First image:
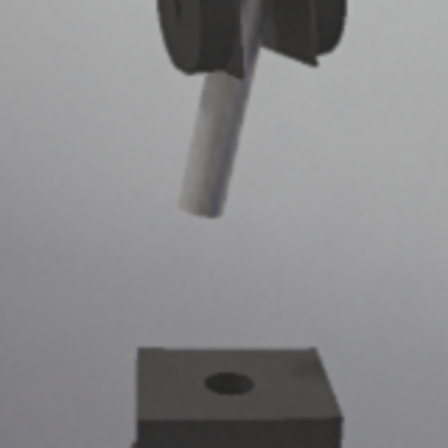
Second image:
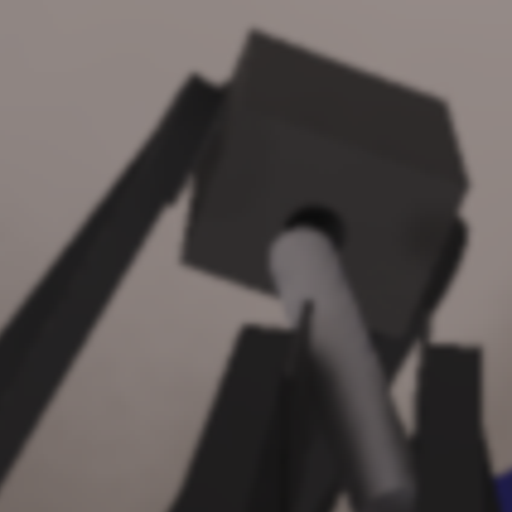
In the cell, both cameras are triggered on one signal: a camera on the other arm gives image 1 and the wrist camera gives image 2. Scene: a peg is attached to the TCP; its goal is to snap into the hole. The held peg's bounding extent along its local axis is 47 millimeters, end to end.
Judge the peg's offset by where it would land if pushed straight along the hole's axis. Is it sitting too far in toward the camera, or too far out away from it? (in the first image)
Too far out away from it
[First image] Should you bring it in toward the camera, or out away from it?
In toward the camera
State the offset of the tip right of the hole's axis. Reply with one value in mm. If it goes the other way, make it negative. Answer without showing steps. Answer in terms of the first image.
-4.9
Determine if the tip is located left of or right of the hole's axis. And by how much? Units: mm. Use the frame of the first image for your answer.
Left, 4.9 mm
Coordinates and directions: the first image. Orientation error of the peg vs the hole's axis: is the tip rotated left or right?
Left
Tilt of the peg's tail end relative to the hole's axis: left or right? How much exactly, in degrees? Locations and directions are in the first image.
Right, 10°
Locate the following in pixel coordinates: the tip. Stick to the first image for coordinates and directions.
(200, 209)
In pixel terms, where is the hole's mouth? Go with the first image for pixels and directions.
(229, 383)
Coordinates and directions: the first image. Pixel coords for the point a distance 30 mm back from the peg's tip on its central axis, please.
(244, 11)
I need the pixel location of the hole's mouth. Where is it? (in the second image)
(315, 232)
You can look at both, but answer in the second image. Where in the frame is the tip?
(301, 257)
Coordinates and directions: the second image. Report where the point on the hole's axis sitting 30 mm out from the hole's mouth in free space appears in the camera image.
(319, 343)
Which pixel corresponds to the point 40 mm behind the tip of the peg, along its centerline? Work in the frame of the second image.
(380, 473)
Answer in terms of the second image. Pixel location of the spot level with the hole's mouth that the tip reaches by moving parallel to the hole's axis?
(300, 171)
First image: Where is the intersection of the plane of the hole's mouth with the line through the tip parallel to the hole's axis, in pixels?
(197, 362)
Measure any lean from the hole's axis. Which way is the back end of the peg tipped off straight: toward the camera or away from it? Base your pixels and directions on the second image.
The back end is tipped away from the camera.
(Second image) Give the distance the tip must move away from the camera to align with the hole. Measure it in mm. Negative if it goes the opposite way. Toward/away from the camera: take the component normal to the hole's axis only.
8.1
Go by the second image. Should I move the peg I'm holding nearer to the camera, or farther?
I should move it farther.
